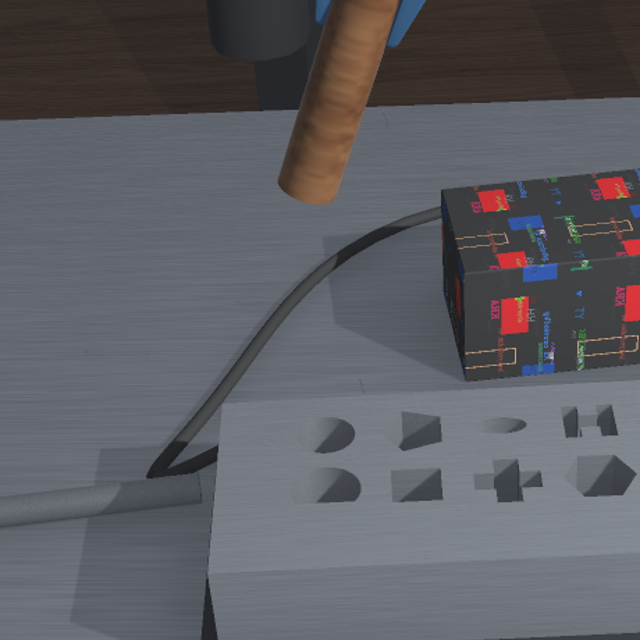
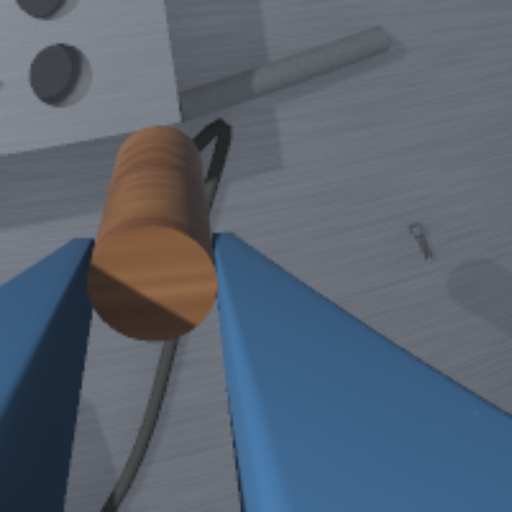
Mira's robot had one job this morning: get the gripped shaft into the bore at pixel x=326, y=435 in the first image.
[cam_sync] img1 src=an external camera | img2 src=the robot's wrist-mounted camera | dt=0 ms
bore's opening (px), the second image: (60, 75)
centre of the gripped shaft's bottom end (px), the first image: (306, 188)
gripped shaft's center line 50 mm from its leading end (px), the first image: (350, 48)
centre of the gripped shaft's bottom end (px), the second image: (159, 167)
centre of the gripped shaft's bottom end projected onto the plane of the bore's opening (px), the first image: (326, 412)
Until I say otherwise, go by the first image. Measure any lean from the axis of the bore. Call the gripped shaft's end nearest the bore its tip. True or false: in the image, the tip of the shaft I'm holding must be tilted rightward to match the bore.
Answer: True
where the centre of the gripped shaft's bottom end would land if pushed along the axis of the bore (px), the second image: (67, 116)
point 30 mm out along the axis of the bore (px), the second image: (83, 84)
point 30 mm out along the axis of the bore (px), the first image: (320, 366)
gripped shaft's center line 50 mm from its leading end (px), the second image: (154, 239)
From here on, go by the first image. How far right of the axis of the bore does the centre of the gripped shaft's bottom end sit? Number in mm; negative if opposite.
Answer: 0.8
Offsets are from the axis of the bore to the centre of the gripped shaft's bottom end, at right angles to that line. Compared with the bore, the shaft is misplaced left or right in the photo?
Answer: Right
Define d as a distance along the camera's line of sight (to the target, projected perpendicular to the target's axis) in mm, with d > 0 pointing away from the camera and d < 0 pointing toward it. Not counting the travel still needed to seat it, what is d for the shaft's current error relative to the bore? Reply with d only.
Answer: 13.5
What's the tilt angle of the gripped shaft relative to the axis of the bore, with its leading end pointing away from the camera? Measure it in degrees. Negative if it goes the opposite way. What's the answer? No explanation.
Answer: 0
